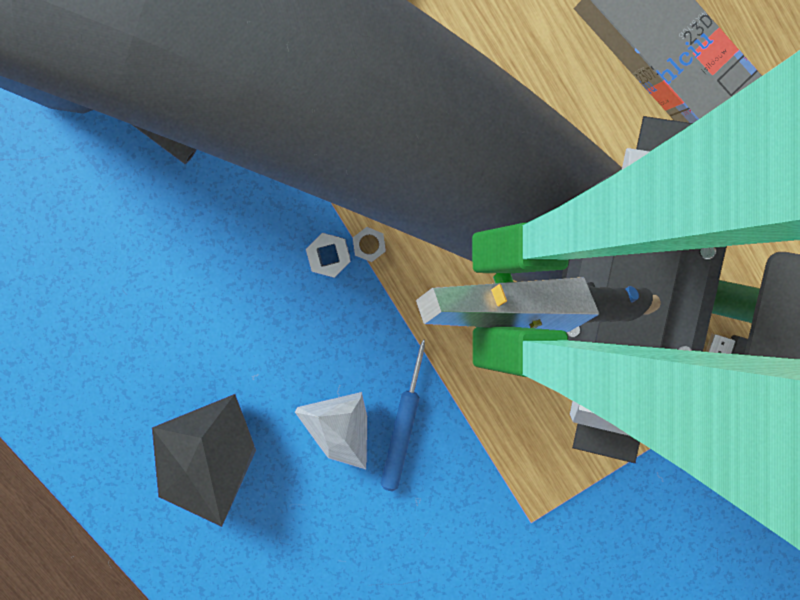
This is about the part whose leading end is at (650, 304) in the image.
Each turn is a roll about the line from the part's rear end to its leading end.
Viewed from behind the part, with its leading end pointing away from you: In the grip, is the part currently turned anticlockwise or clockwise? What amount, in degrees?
Anticlockwise, 27°
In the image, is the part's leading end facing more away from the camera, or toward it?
Away
